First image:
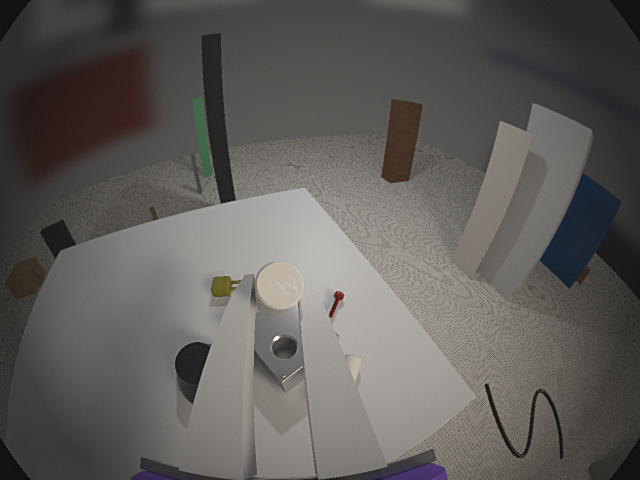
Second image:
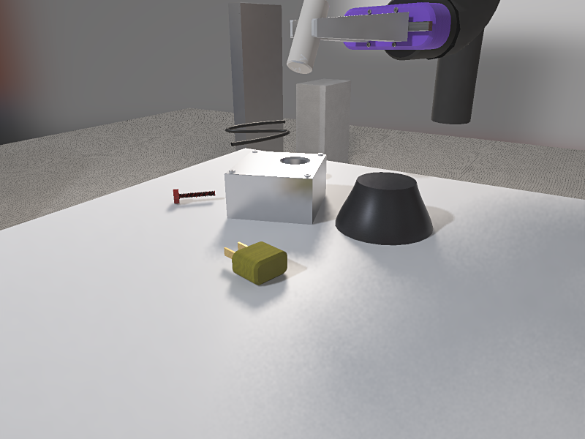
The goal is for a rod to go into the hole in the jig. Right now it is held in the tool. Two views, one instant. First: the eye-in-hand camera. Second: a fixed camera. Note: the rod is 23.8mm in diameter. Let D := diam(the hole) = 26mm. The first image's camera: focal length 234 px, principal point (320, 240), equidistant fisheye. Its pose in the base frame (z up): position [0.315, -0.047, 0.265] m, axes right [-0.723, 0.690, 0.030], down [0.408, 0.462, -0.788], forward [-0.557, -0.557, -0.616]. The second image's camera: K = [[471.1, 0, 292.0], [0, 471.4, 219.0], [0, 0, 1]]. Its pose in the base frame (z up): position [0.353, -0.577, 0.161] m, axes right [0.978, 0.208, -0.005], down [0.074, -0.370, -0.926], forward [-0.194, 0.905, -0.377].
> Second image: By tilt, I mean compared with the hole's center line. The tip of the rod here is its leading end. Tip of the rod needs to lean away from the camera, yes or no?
Yes

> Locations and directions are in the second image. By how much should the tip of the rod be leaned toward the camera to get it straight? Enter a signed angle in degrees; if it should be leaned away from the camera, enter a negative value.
-28°

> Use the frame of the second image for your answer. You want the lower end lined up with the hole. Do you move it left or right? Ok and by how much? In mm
4 mm left

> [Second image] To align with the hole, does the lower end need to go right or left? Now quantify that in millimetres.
4 mm left
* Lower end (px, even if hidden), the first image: (271, 301)
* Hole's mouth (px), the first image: (284, 347)
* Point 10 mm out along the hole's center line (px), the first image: (283, 342)
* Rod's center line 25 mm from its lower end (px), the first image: (274, 296)
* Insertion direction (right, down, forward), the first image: [-0.03, 0.79, 0.62]
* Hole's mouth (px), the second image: (295, 160)
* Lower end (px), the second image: (299, 68)
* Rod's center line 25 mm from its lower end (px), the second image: (306, 42)
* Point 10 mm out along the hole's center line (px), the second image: (295, 150)
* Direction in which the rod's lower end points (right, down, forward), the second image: [-0.25, 0.96, -0.10]
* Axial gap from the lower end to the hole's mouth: 85 mm
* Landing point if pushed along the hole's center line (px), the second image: (299, 160)
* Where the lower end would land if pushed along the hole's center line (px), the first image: (282, 350)
